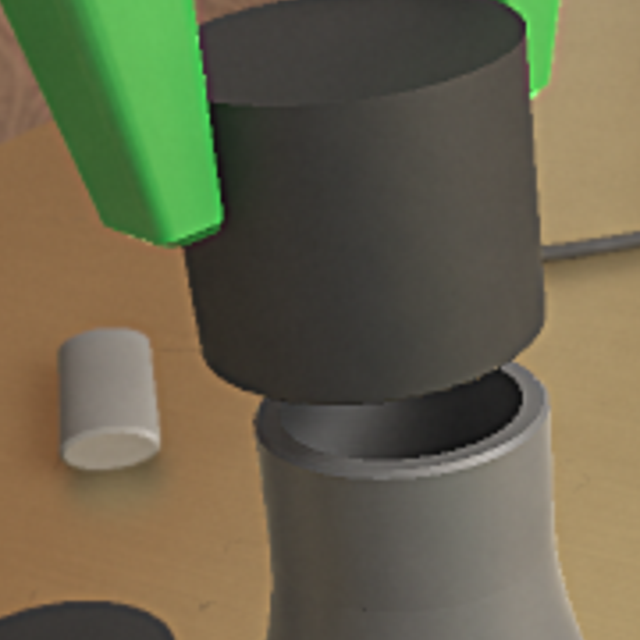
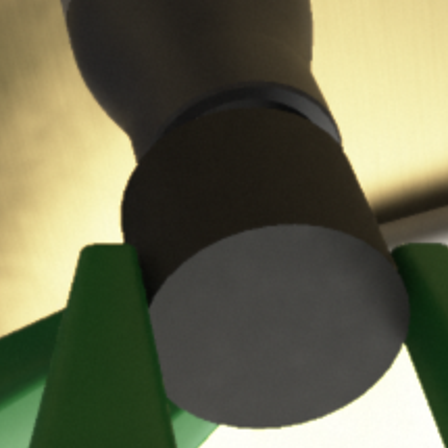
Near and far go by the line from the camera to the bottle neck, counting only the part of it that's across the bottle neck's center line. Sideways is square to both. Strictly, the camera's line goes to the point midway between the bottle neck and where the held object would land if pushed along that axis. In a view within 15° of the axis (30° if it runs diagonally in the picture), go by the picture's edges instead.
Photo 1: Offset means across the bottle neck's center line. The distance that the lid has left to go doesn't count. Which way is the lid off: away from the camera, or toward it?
toward

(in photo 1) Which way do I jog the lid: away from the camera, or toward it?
away

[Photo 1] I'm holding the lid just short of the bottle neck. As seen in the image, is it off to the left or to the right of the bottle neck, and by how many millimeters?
To the left, 2 mm

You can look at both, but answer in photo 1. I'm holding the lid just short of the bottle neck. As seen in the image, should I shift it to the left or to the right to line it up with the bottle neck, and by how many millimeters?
To the right, 2 mm

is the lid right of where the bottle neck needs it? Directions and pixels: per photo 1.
no

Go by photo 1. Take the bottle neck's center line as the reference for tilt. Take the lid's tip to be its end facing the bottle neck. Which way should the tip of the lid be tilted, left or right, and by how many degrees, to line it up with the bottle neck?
Left, 2 degrees
